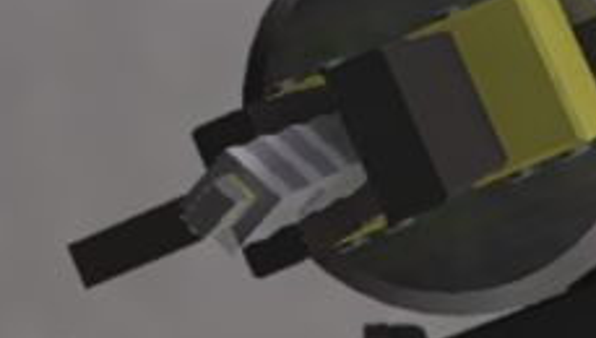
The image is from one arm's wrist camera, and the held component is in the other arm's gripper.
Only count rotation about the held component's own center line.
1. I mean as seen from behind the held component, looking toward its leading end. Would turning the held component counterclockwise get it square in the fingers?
yes
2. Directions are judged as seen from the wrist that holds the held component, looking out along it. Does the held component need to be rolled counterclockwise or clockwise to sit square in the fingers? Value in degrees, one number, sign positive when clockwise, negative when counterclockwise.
-25
